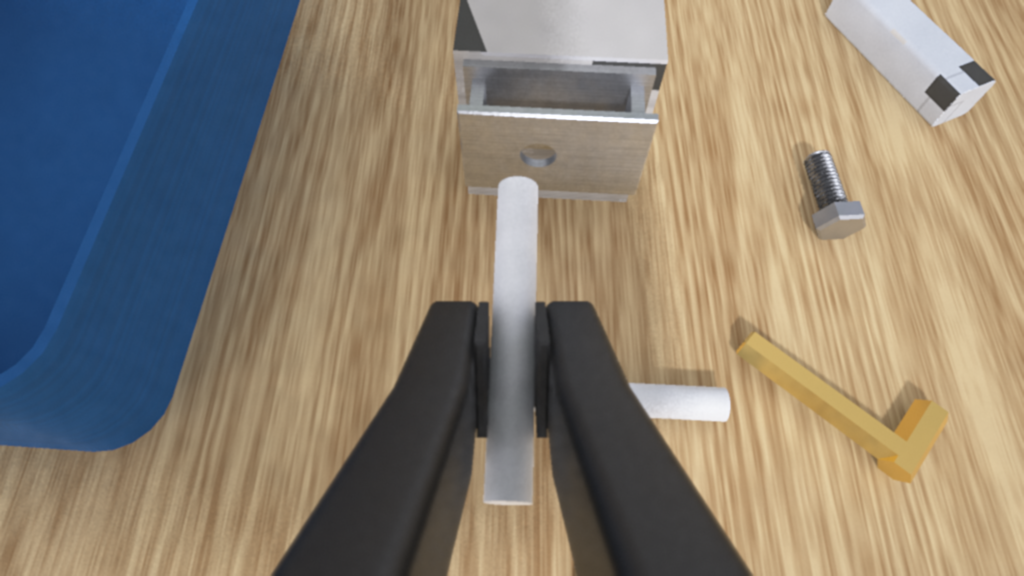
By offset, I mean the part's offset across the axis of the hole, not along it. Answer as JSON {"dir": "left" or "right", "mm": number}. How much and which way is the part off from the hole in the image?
{"dir": "left", "mm": 4}

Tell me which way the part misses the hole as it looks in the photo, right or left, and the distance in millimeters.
Left, 4 millimeters

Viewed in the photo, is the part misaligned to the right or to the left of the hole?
Left

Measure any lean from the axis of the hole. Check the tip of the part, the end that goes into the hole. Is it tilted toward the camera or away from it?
Toward the camera

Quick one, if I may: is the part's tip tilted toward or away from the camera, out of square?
Toward

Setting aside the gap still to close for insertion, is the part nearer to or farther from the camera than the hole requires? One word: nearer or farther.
nearer

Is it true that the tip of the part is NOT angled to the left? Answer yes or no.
no

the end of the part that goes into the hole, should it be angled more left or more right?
right
